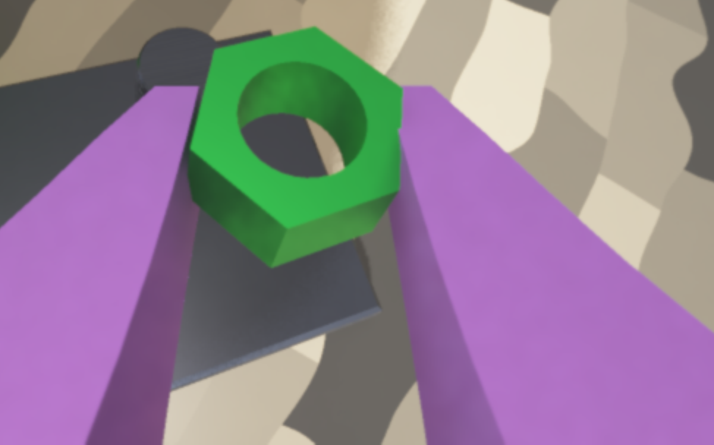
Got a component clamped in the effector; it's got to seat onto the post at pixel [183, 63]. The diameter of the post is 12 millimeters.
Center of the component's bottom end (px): (285, 164)
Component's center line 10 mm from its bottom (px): (302, 117)
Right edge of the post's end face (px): (227, 74)
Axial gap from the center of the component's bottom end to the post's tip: 8.9 mm
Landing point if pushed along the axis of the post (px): (272, 194)
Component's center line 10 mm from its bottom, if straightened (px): (304, 124)
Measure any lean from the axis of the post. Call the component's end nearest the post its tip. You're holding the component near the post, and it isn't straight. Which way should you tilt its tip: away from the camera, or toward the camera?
away
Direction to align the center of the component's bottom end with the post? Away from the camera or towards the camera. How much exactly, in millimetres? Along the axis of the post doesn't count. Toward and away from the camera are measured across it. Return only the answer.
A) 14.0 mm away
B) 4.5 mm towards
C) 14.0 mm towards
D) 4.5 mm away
A
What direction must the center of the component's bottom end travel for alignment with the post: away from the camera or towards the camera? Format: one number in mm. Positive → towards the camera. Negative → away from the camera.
-14.0
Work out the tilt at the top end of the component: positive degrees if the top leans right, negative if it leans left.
-2°
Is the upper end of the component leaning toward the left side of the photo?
Yes
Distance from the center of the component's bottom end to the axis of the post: 20.0 mm
